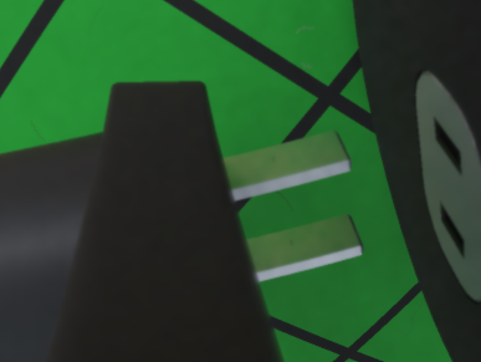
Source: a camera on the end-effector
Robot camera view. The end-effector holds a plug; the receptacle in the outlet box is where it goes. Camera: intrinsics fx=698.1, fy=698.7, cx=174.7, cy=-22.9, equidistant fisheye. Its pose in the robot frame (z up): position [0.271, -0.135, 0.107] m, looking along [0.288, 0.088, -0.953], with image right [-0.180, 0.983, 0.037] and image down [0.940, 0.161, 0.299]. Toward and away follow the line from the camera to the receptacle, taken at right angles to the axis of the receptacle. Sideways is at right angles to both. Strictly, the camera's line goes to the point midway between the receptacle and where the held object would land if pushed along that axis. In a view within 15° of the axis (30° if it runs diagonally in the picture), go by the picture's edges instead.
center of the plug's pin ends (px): (351, 192)
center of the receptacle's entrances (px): (450, 189)
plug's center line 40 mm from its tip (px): (20, 265)
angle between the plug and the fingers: 89°
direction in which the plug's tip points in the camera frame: [0.97, -0.24, -0.04]
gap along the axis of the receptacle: 11.3 mm
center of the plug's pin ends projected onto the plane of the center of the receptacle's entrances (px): (442, 165)
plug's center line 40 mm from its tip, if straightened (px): (20, 265)
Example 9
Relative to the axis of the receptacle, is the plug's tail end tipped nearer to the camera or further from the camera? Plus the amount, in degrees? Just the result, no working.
0°
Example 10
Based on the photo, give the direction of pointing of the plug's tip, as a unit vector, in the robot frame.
[-0.41, 0.91, 0.00]
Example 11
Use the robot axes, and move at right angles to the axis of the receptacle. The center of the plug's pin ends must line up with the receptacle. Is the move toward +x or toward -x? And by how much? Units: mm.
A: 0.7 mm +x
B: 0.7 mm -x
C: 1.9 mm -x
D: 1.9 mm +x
D
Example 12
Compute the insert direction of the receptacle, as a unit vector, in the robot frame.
[-0.41, 0.91, 0.00]
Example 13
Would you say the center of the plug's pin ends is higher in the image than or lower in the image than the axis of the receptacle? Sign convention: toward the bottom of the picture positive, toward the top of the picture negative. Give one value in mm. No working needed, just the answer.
-3.0
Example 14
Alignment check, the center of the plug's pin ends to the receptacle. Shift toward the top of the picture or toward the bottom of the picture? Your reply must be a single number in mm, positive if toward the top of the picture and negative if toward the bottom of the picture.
-3.0
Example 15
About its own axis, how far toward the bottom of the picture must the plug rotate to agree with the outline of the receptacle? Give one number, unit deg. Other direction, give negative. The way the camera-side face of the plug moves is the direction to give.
-1
